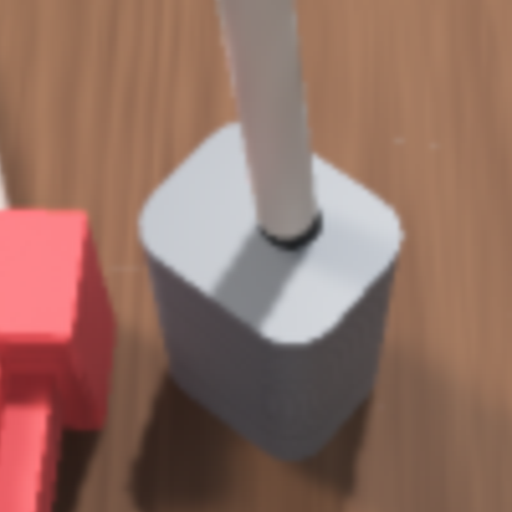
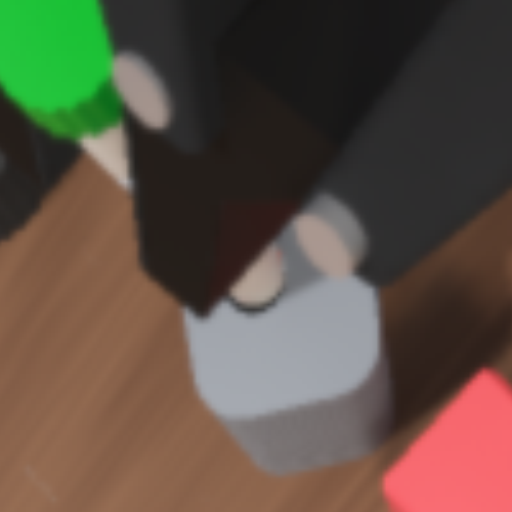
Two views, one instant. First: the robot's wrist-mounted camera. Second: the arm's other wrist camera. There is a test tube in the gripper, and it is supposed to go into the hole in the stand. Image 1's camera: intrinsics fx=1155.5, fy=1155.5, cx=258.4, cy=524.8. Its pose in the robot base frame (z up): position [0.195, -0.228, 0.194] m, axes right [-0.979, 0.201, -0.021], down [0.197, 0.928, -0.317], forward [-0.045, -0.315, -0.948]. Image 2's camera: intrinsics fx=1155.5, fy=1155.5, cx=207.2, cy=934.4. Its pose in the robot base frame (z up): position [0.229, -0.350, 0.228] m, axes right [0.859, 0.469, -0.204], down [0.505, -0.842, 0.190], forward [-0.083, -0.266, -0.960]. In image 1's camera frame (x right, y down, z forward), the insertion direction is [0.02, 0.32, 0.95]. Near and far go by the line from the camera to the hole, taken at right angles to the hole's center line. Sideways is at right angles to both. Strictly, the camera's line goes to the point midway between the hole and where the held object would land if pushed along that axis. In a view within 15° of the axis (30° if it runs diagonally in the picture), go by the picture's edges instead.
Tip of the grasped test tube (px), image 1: (287, 215)
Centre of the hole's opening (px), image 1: (290, 221)
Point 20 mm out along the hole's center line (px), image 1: (291, 125)
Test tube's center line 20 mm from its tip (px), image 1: (270, 103)
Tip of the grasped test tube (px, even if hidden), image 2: (256, 272)
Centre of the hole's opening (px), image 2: (254, 278)
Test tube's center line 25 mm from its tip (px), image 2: (221, 229)
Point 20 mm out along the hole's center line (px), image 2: (226, 219)
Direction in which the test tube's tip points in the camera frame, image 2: [0.20, -0.33, 0.92]
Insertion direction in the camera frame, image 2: [0.20, -0.19, 0.96]
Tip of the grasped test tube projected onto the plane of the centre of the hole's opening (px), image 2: (258, 278)
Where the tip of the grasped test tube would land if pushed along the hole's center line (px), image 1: (287, 224)
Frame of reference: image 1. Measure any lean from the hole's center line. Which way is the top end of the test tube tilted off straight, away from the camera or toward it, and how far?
Away from the camera, 6.3 degrees
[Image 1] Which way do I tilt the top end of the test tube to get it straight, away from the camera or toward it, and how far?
Toward the camera, 6.3 degrees
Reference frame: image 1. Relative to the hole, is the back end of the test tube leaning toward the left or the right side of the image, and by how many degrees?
Toward the left side, 5.8 degrees
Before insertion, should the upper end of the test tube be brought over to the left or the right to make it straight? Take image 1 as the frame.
right
